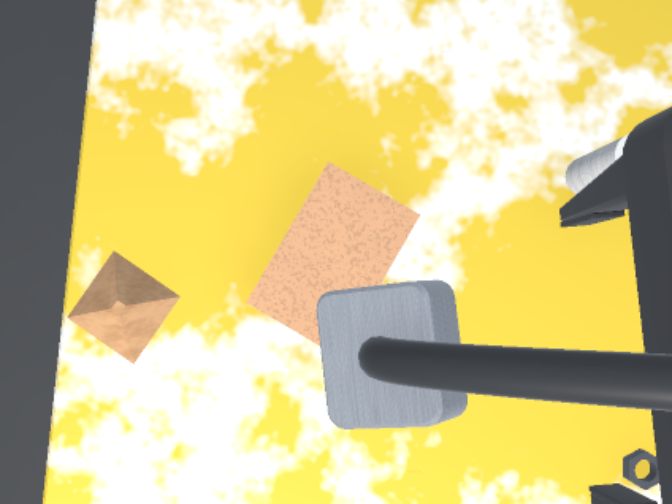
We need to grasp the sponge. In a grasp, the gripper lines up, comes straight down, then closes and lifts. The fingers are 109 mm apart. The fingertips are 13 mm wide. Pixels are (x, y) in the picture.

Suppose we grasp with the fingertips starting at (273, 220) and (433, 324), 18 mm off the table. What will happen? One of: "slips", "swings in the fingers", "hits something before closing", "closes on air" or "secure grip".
secure grip
